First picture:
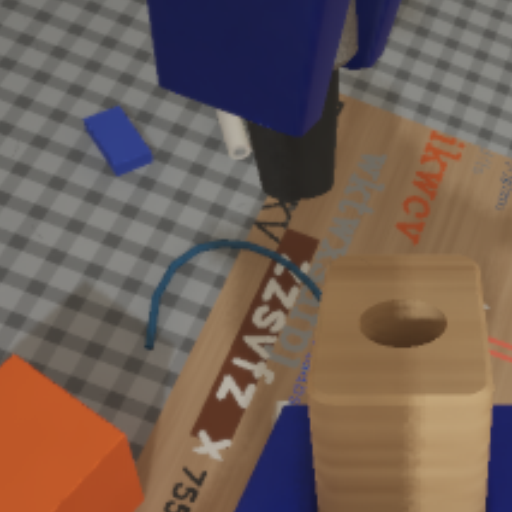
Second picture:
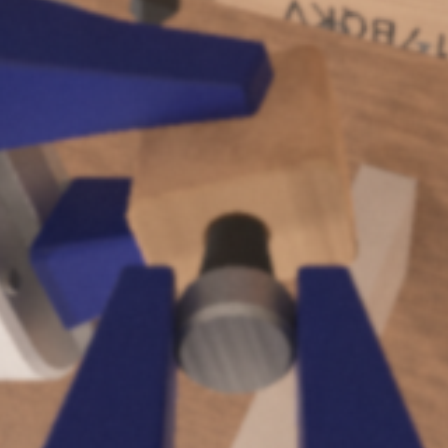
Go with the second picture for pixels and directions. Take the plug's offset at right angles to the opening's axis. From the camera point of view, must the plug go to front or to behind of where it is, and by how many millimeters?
To behind, 13.0 mm

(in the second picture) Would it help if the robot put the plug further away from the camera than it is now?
Yes

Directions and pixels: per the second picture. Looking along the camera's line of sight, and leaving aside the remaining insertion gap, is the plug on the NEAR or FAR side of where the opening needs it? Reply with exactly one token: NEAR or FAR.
NEAR
